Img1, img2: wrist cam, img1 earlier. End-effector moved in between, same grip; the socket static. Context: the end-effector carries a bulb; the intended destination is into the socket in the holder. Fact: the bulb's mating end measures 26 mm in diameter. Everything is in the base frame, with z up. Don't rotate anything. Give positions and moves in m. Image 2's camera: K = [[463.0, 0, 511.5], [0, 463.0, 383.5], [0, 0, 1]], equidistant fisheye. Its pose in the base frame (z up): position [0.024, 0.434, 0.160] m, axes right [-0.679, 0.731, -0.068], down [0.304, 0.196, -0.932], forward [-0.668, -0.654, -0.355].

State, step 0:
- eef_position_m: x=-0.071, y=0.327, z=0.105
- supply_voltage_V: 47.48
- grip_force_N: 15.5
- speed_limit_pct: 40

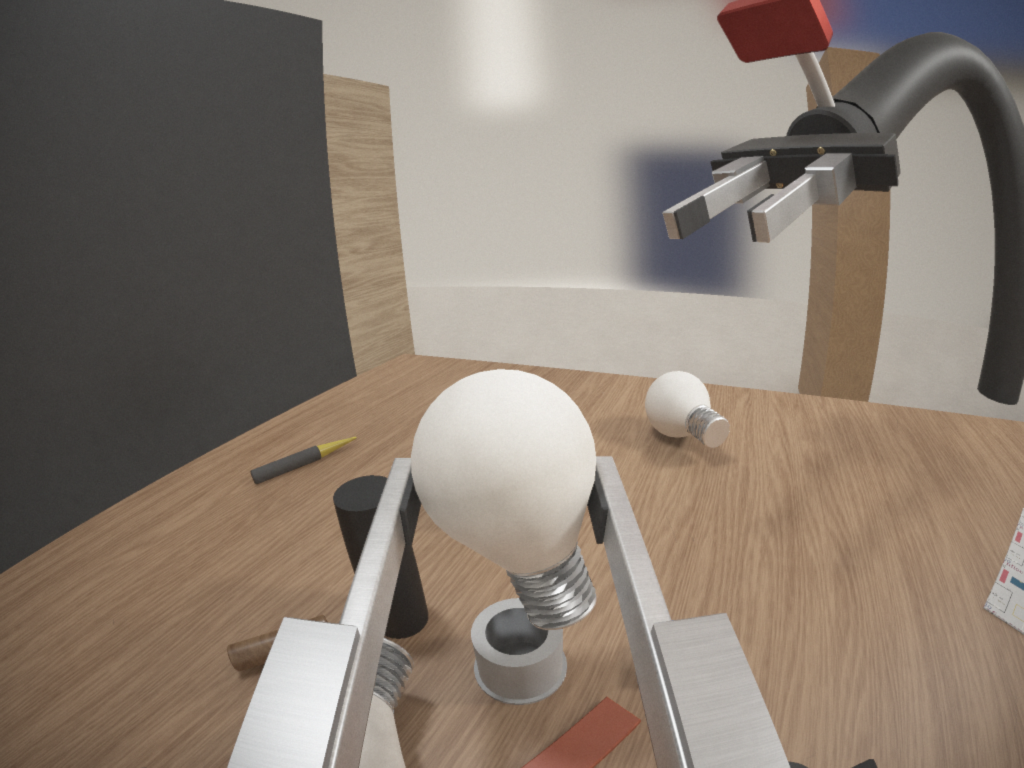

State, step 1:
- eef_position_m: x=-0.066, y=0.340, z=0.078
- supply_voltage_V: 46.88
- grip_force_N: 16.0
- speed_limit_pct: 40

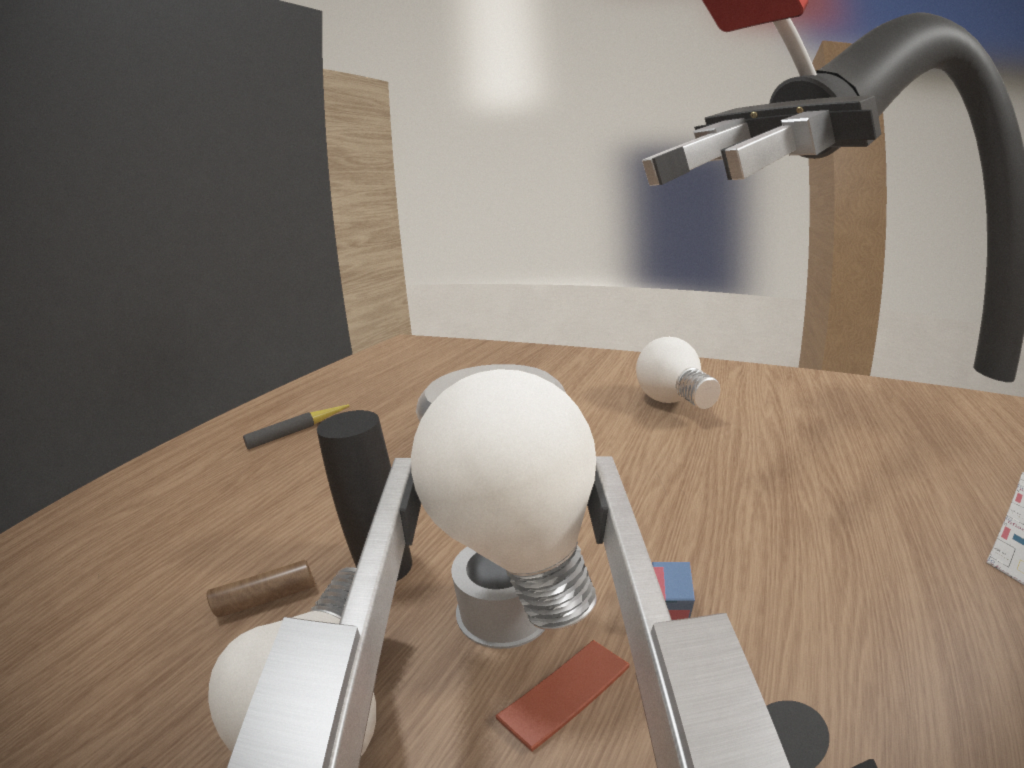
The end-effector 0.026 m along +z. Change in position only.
x=0.000, y=0.000, z=0.026
